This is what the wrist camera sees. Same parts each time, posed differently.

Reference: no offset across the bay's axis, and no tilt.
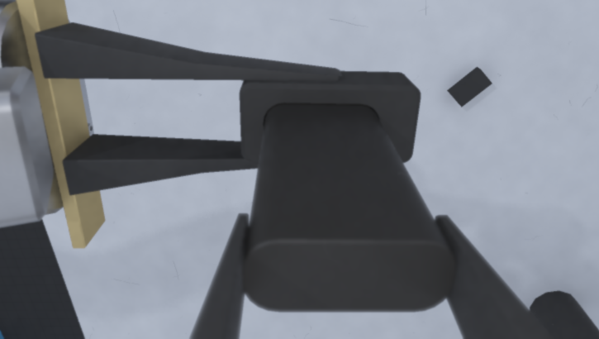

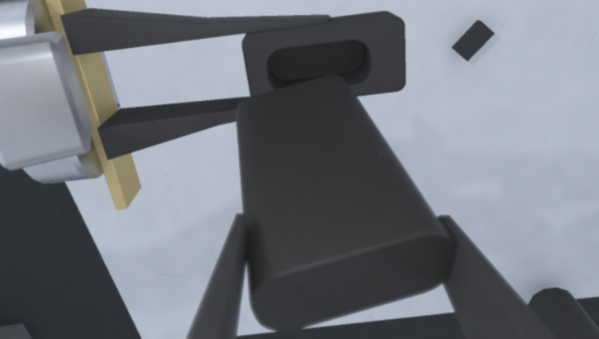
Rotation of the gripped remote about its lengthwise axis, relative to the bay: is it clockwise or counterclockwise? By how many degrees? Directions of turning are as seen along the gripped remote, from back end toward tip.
Counterclockwise, 6 degrees
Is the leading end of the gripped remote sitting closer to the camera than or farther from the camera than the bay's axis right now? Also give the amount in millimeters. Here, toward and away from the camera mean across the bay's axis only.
Farther, 7 mm
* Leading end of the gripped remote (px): (294, 107)
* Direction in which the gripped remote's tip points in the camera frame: [-0.17, -0.50, 0.85]

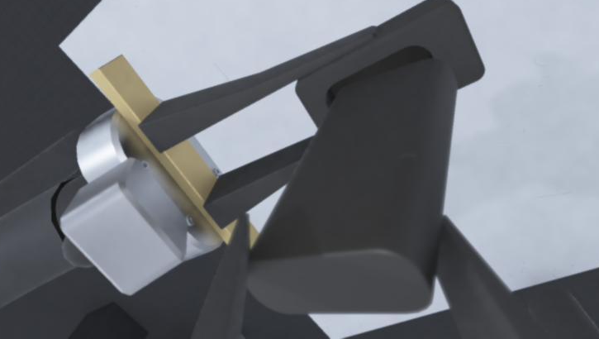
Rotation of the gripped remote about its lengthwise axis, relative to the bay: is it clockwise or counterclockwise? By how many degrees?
Clockwise, 3 degrees
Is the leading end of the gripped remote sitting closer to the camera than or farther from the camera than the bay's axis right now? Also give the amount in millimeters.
Closer, 2 mm
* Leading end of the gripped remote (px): (393, 94)
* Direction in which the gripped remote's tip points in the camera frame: [0.34, -0.56, 0.75]

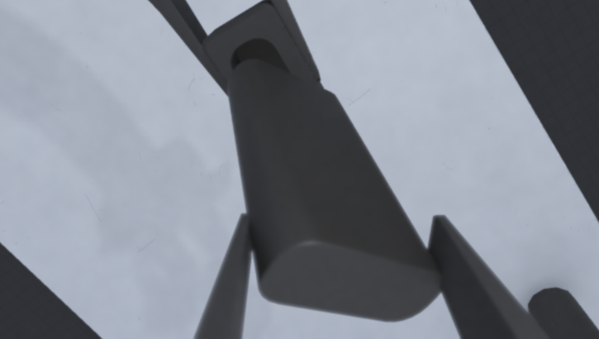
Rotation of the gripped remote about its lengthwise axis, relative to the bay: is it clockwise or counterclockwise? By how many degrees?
Counterclockwise, 31 degrees
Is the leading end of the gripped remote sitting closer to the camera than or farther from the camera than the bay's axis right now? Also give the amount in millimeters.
Closer, 3 mm
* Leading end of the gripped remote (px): (285, 97)
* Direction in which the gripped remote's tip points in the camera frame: [-0.21, -0.56, 0.80]

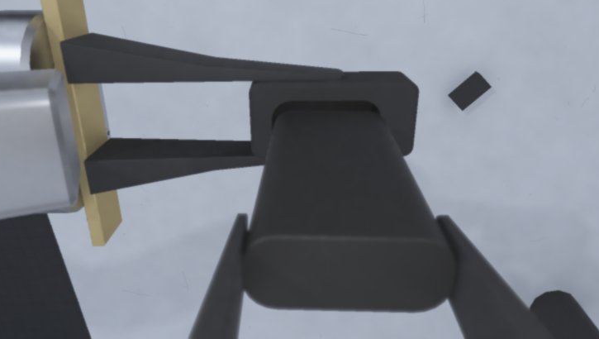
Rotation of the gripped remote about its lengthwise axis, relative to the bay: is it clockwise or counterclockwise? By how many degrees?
Clockwise, 1 degree
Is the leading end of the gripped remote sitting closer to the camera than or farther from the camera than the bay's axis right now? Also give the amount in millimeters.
0 mm
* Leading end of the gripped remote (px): (329, 133)
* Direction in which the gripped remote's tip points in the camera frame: [0.02, -0.36, 0.93]
